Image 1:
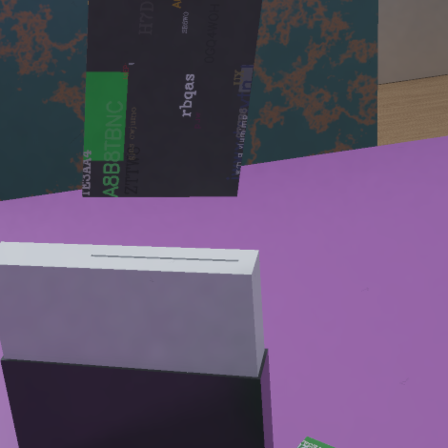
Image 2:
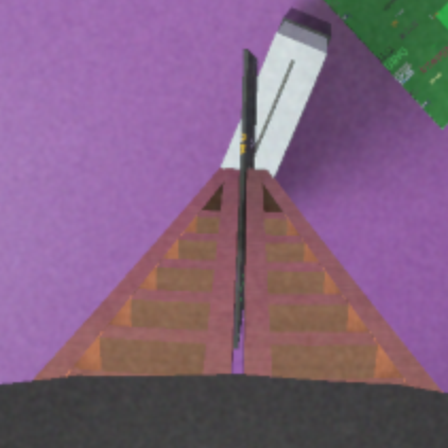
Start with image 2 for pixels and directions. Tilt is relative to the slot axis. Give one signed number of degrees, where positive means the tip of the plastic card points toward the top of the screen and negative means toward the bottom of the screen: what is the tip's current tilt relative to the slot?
-9.1

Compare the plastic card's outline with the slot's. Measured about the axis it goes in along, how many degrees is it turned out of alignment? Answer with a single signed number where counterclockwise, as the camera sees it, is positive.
+20.8 degrees

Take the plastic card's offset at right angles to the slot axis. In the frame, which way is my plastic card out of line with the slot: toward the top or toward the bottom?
top

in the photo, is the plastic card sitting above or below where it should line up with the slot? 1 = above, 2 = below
1

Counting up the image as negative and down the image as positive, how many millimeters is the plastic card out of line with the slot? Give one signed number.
-1 mm

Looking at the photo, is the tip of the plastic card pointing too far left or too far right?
It's pointing too far left.
